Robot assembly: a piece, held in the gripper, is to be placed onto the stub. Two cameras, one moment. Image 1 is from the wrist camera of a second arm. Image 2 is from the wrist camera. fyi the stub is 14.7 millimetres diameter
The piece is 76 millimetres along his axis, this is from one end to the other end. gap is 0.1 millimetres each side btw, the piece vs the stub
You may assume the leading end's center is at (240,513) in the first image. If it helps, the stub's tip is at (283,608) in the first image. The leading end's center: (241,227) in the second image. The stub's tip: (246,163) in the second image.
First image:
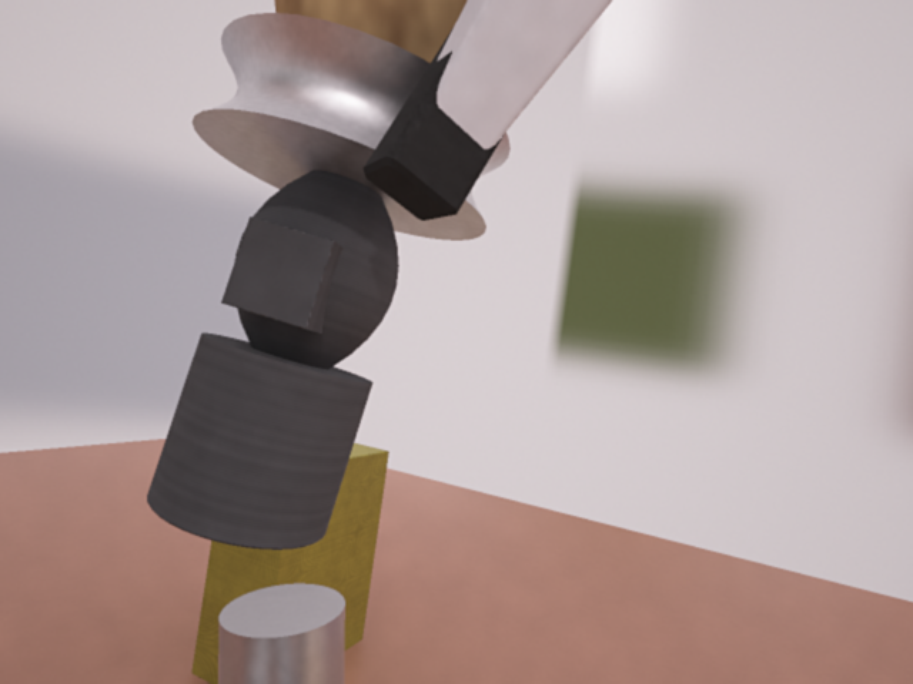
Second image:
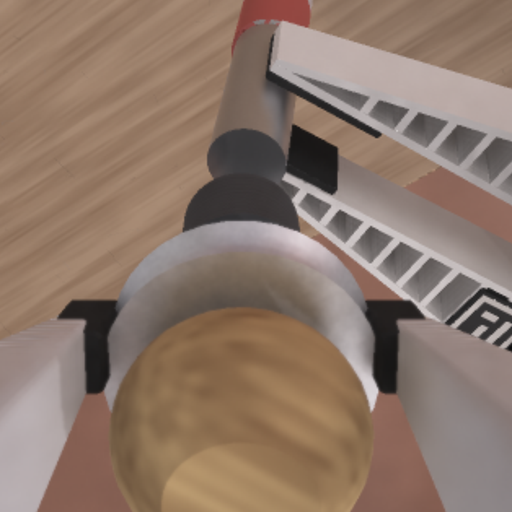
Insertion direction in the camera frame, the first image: [0.00, 1.00, -0.03]
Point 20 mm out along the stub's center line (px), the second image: (233,230)
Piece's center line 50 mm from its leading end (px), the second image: (241,375)
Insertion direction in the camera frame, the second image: [0.12, -0.68, 0.72]
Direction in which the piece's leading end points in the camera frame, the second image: [0.00, -0.47, 0.88]
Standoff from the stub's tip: 12.3 mm
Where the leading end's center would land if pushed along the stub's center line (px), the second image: (248,186)
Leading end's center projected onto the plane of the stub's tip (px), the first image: (239,619)
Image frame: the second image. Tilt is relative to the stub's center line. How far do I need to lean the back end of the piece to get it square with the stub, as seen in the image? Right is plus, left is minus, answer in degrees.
-4°
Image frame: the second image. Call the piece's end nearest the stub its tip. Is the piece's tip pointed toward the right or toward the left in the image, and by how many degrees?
Toward the left, 4°
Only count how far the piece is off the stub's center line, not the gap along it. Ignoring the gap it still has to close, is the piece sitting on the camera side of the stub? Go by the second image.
No
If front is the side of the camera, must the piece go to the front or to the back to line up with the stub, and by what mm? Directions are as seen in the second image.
To the front, 5.1 mm.
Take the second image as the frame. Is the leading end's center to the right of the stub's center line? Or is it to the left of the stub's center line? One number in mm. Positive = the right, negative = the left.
1.3
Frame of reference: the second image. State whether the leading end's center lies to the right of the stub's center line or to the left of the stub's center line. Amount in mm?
Right, 1.3 mm
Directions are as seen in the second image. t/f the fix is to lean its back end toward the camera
false
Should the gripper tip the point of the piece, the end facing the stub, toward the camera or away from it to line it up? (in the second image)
Toward the camera
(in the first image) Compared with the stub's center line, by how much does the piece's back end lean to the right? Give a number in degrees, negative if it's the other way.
17
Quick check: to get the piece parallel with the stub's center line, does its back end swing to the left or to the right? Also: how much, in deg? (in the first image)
Left, 17°
